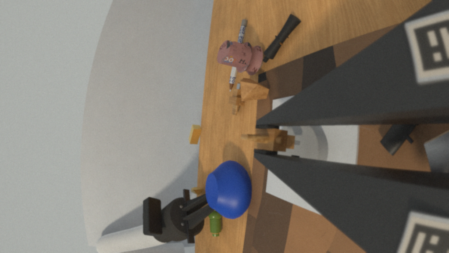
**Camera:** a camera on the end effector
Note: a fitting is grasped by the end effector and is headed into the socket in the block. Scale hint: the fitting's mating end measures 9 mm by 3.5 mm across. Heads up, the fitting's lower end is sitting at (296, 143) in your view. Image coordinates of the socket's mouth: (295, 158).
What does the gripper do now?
Swing the fitting's back end 2.8 deg toward the bottom of the picture and 3.4 deg nearer to the camera, pivoting on its tip. Shift the fitting 12.2 mm toward the bottom of the picture and 8.1 mm further from the camera. Then slide it straight in.

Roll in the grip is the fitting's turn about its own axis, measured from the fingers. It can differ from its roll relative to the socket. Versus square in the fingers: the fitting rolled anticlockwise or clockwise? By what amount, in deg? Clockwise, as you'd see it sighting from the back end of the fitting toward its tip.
Unclear from this view: somewhere between 7.0 deg clockwise and 24.0 deg anticlockwise. A closer look or another angle would help.

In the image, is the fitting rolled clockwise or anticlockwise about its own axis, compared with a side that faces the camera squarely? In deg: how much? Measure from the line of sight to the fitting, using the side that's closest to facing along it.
Unclear from this view: probably between 24.0 deg clockwise and 7.0 deg anticlockwise. A closer look or another angle would help.

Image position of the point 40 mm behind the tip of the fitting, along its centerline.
(252, 137)

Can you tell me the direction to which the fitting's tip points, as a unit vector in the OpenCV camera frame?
[0.93, 0.13, 0.35]

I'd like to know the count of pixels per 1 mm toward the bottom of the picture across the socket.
1.2

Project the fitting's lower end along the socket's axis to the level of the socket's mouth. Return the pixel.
(302, 143)

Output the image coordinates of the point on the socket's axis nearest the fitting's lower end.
(288, 158)

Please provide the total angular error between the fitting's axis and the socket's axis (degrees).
4.4 deg
